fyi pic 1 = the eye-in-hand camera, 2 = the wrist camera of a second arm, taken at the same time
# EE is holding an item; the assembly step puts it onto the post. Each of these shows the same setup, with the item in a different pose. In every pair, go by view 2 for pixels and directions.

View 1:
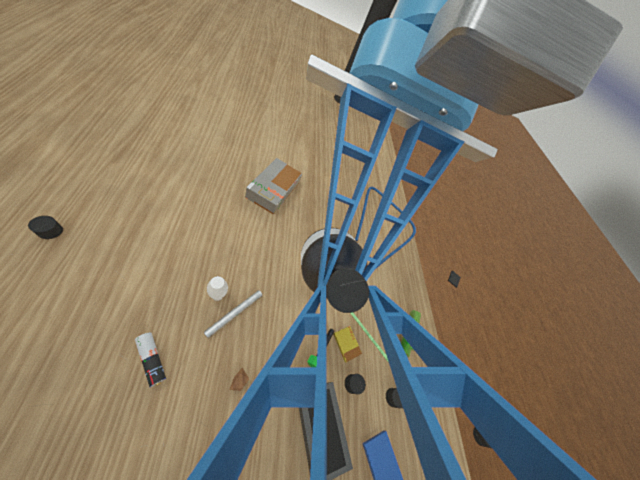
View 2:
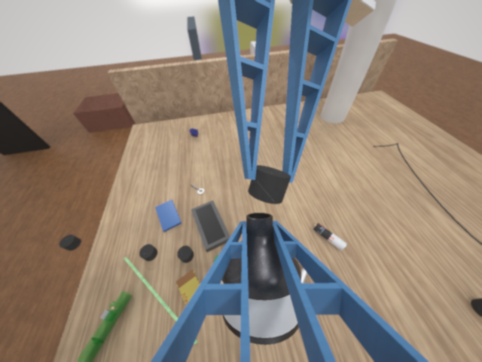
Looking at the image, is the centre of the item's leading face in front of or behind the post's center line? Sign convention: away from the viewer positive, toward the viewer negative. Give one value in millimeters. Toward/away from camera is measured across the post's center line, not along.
-6.0
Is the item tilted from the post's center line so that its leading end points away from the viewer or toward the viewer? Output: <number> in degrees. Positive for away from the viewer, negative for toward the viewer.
12
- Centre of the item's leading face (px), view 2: (264, 195)
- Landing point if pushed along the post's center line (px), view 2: (265, 218)

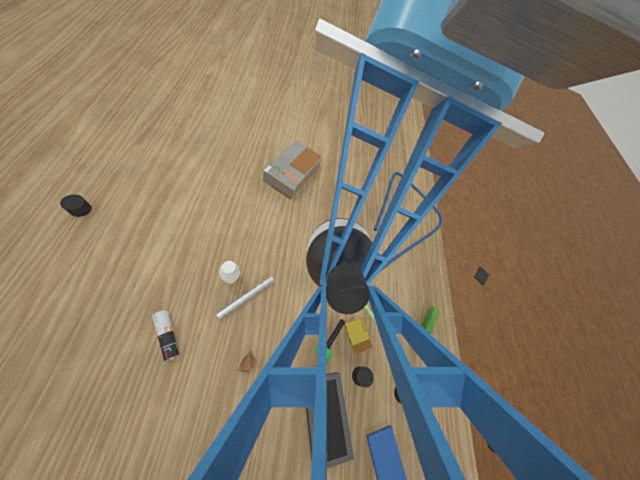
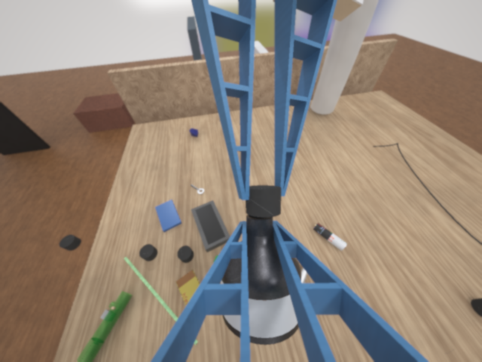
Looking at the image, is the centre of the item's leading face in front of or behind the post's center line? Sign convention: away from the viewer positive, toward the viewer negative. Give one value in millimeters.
-4.0
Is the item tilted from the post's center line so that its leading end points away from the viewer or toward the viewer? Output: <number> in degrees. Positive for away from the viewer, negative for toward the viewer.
1
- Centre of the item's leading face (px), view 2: (263, 212)
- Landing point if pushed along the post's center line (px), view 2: (263, 217)

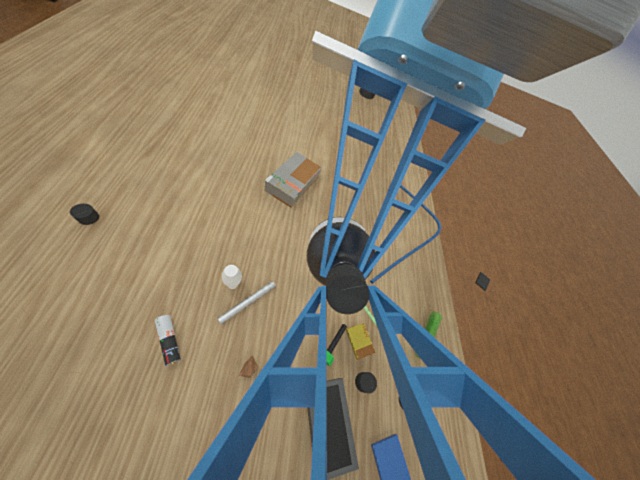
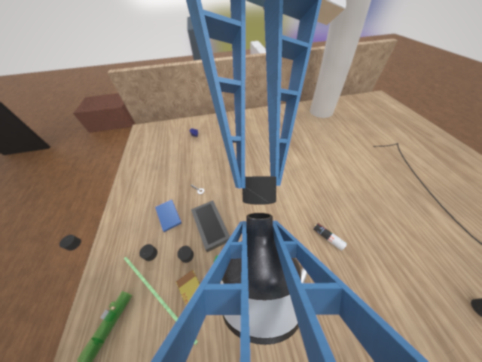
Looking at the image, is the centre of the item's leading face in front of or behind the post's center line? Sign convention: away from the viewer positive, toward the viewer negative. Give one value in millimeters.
0.0
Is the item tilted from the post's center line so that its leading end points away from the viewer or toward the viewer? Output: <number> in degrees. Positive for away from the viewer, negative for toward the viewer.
0
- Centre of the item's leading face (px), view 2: (259, 201)
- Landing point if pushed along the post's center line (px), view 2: (259, 215)

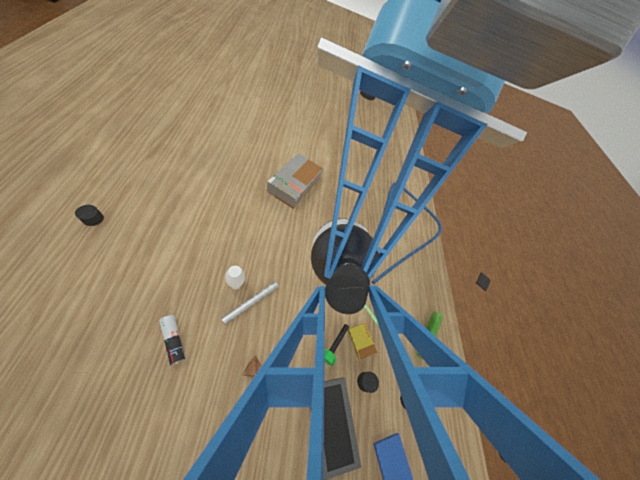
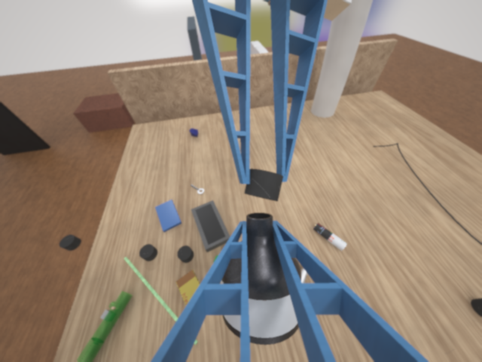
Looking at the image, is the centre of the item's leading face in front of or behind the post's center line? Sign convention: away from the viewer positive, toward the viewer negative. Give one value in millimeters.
-1.8
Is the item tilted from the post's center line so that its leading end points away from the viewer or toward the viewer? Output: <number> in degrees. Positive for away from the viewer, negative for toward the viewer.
-8
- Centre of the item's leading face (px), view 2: (260, 197)
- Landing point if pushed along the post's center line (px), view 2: (261, 216)

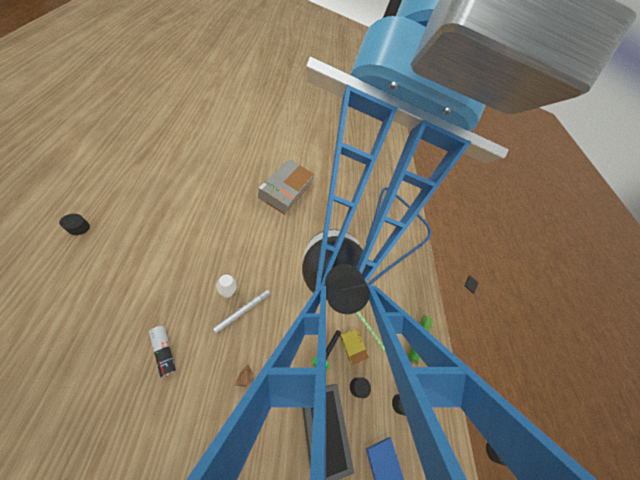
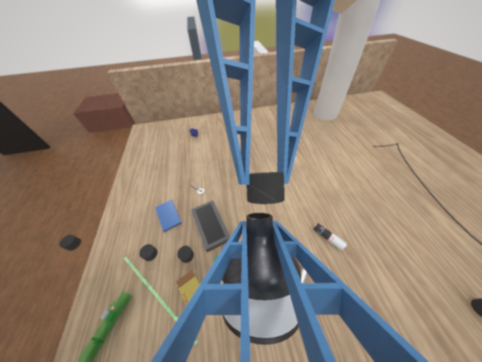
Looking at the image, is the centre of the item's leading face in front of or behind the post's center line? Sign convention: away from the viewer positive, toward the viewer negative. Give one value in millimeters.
-10.5
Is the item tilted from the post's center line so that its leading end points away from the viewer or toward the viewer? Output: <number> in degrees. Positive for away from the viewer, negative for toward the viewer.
1
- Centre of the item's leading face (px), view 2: (265, 200)
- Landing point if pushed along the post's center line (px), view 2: (265, 220)
